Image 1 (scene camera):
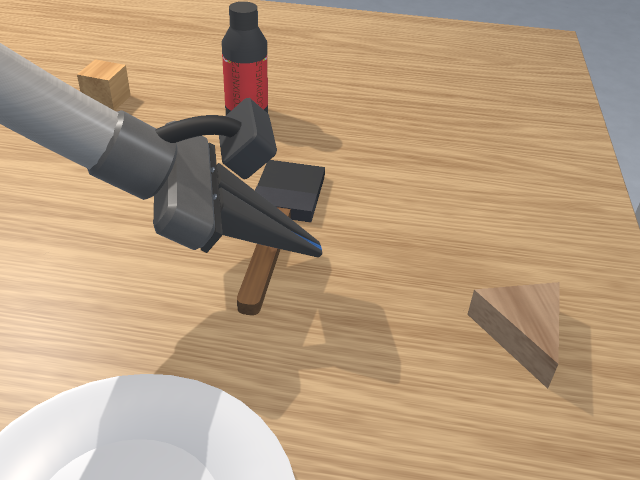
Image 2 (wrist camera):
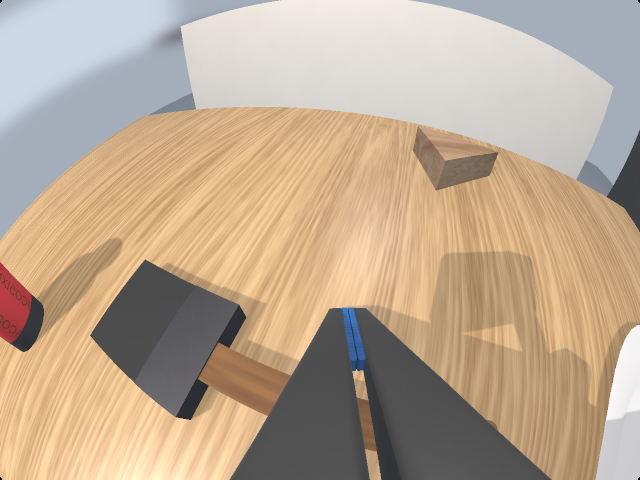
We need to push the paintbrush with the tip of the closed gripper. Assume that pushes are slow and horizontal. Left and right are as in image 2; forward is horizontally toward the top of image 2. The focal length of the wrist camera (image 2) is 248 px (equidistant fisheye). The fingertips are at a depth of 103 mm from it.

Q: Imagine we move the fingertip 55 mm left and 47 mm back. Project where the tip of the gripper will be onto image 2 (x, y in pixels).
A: [207, 413]

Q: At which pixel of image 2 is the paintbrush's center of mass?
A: [214, 364]

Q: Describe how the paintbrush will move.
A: It slides, and turns clockwise by about 30° (seen from above).
